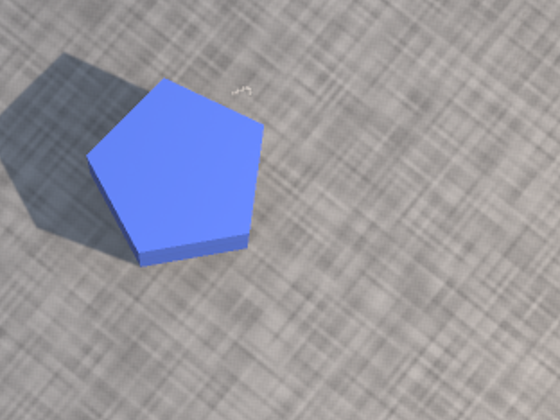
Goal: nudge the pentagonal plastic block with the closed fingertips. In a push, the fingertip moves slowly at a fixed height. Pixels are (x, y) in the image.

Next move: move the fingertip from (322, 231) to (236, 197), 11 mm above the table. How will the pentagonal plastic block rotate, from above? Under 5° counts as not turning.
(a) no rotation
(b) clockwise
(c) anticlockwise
a
